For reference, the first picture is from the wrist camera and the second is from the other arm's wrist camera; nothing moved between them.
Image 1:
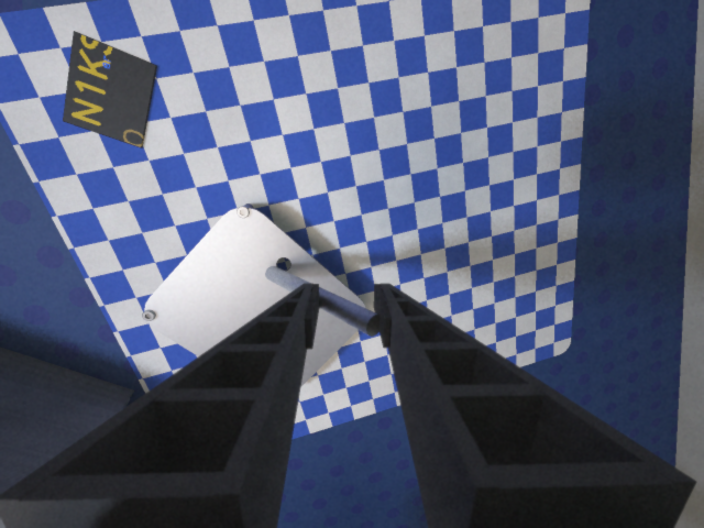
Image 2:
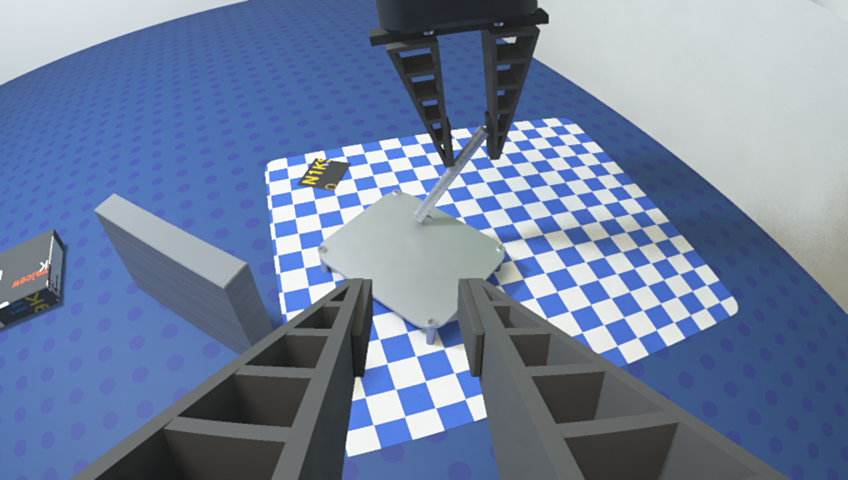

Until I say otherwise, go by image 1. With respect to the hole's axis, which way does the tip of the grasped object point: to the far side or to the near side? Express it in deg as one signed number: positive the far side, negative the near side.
8
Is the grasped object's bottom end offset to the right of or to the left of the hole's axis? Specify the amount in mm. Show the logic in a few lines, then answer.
Tip at (272, 273), hole at (283, 264)
Gap along the axis ≈ 3.9 mm
Pushed straight in, it lands at (272, 270)
Its miss has a component of 9.9 px left
Scale that way ≈ 1.95 px/mm
Offset = 9.9 / 1.95 = 5.1 mm
=> 5.1 mm left
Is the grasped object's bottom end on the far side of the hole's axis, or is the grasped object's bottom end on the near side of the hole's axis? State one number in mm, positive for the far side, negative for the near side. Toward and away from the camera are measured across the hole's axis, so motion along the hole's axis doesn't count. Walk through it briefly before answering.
Image 1: tip at (272, 273), hole at (283, 264)
Image 2: tip at (418, 218), hole at (426, 218)
Let g be the gap along the axis, d the offset away from image 1's camera, and s the offset to the right in image 1
s ≈ -5.1 mm
In image 1 it looks 5.1 mm out along the axis: 0.29 g + 0.96 d + 0.05 s = 5.1
In image 2 it looks 0.1 mm out along the axis: 0.74 g - 0.67 d - 0.05 s = 0.1
Solving: g = 3.8 mm, d = 4.4 mm
=> 4.4
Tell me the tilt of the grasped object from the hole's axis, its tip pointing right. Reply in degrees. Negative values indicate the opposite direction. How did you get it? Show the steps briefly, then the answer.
Tip at (272, 273)
50 mm back along its center line: (329, 302)
If it were straight, that would be at (262, 317)
The difference has a component of 65.0 px right
At about 2.71 px/mm, that's 65.0 / 2.71 = 24.0 mm
Its back end leans asin(24.0 / 50) = 29° that way, so its tip points left
=> -29
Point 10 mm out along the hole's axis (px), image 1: (283, 270)
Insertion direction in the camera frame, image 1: [-0.19, -0.29, 0.94]
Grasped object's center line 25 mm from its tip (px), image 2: (438, 190)
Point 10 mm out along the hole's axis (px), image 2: (426, 207)
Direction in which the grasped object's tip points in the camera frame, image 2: [-0.52, 0.65, 0.56]
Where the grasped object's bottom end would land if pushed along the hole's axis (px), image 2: (418, 222)
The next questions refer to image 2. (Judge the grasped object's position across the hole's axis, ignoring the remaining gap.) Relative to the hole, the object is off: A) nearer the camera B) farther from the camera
A
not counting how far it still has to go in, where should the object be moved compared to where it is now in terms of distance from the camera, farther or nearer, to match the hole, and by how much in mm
farther, 4.0 mm
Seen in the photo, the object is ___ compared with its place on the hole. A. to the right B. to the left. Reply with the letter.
B
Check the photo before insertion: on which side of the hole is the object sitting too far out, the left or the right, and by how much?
The left, 5.4 mm
